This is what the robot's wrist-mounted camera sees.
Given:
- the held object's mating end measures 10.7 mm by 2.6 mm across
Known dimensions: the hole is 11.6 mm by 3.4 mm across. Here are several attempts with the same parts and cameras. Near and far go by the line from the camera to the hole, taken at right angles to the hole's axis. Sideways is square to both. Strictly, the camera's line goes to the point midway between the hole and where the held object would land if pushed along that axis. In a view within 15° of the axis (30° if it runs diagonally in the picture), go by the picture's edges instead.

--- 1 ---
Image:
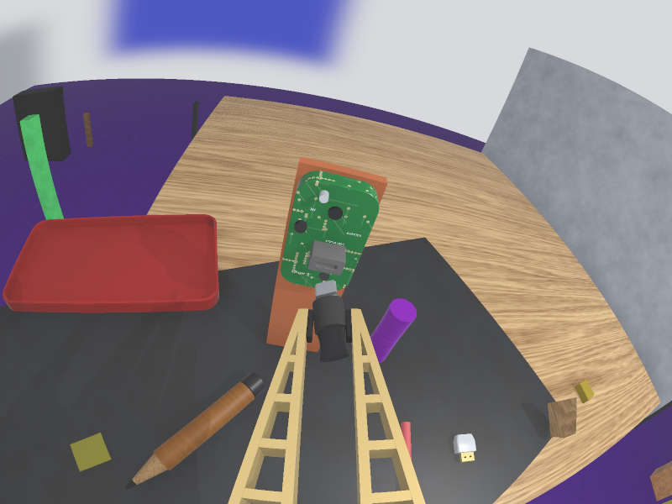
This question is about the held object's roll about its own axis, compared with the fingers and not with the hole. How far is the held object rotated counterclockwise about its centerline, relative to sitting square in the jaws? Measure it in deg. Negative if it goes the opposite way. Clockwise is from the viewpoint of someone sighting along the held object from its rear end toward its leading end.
+14

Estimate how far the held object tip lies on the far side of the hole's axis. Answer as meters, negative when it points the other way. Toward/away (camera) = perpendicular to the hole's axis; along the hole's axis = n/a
0.000
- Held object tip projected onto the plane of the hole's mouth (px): (326, 266)
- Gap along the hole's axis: 0.012 m

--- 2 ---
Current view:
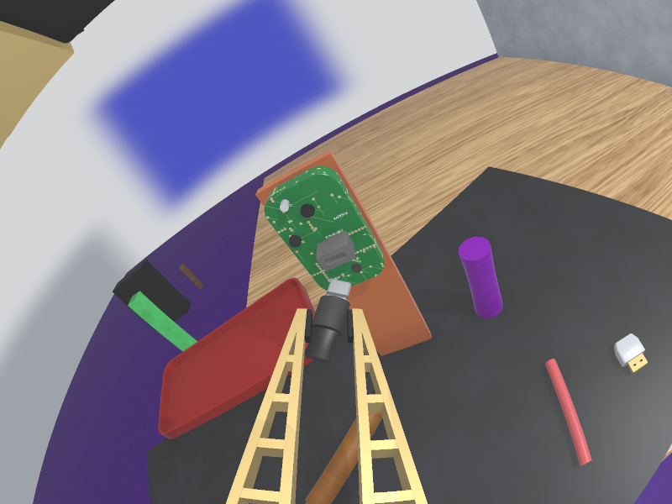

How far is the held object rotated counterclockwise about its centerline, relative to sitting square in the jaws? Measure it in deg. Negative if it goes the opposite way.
+1

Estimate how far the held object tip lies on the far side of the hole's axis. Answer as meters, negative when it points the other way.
+0.005
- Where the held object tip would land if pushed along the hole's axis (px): (340, 266)
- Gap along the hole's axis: 0.013 m

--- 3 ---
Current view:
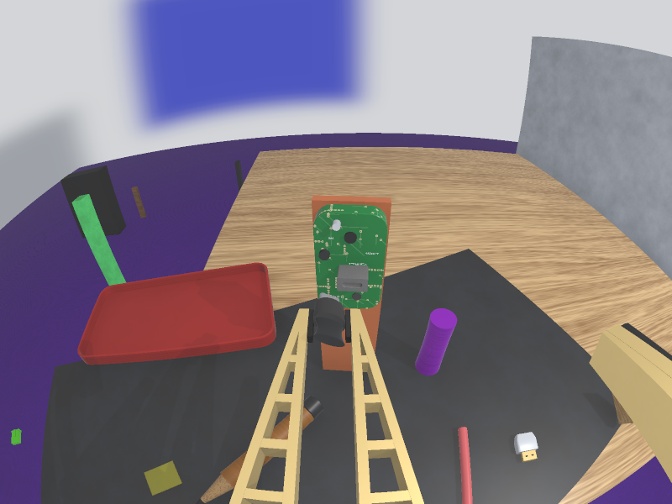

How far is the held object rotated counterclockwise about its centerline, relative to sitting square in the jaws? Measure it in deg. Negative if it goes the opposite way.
-21

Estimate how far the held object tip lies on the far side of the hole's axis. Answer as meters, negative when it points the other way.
-0.011
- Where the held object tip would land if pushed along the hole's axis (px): (333, 269)
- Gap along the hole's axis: 0.024 m

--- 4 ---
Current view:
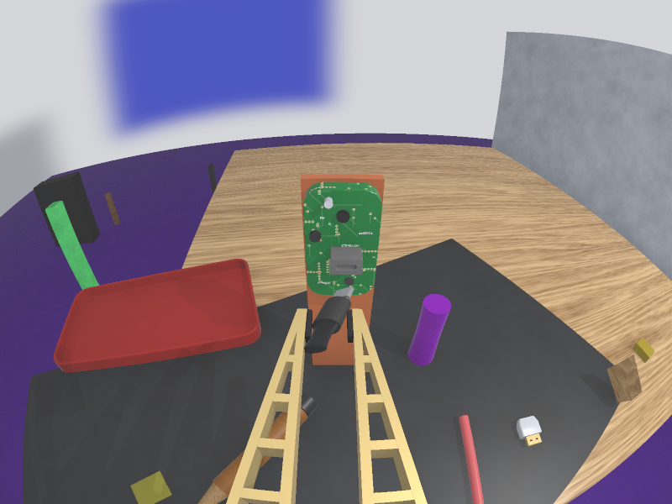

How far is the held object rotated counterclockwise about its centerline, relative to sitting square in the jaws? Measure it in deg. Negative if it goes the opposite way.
+31

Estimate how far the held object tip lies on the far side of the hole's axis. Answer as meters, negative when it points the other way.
-0.001
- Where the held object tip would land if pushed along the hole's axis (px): (344, 266)
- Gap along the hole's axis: 0.020 m

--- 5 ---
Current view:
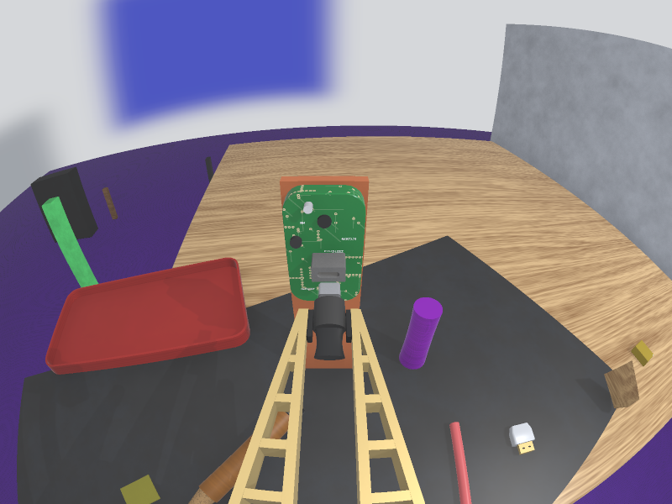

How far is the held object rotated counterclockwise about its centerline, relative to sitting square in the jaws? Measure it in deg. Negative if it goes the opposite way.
-1

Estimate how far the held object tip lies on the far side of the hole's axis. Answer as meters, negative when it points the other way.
-0.003
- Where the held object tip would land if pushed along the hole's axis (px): (329, 271)
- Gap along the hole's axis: 0.010 m

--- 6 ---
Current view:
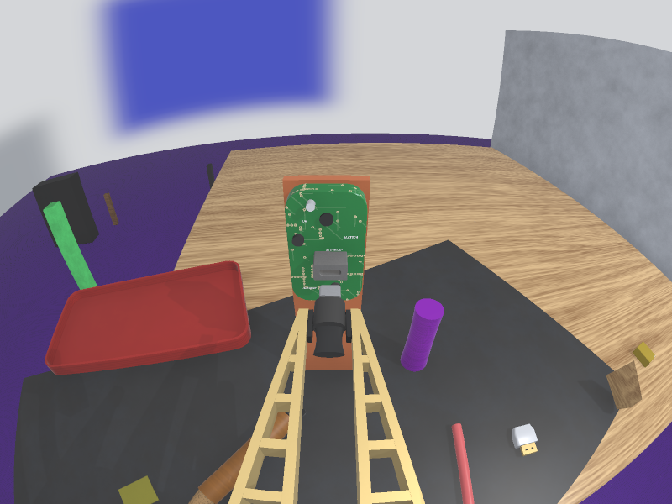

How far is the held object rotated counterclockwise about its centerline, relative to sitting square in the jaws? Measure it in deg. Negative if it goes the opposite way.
0

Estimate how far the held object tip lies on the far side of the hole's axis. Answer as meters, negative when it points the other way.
0.000
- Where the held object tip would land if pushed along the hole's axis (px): (330, 272)
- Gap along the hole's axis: 0.012 m

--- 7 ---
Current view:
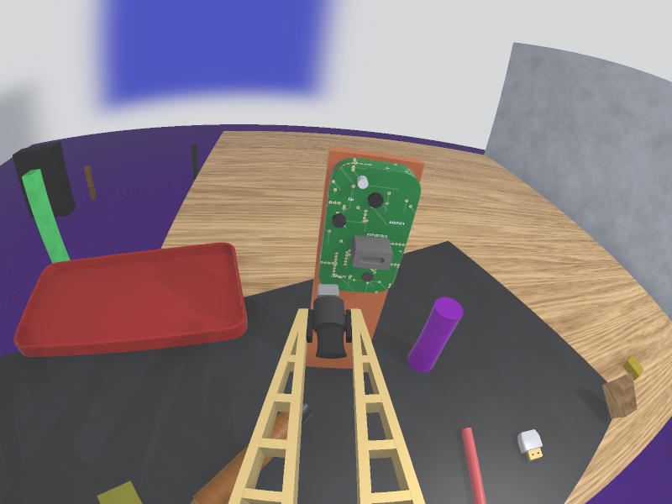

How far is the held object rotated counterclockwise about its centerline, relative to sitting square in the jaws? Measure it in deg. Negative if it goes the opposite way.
-4

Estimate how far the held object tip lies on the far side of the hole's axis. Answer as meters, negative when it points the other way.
+0.014
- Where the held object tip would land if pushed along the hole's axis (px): (327, 285)
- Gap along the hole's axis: 0.000 m

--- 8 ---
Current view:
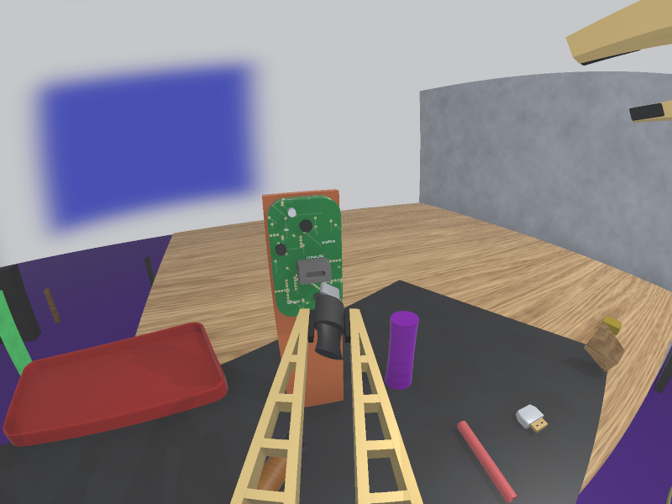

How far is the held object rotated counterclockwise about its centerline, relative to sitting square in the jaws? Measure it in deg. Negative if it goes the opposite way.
-31

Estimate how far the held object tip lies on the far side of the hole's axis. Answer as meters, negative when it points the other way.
0.000
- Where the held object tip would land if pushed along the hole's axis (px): (321, 271)
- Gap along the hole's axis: 0.021 m
